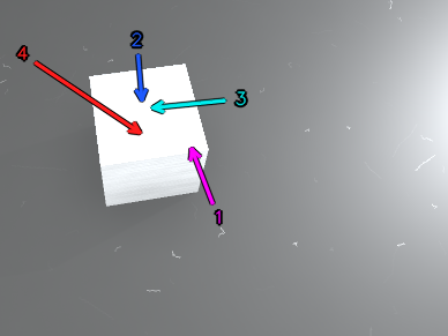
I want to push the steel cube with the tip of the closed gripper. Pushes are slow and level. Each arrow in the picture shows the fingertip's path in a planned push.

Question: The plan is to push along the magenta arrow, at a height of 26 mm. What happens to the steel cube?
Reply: It slides, and turns counterclockwise by about 25° (seen from above).
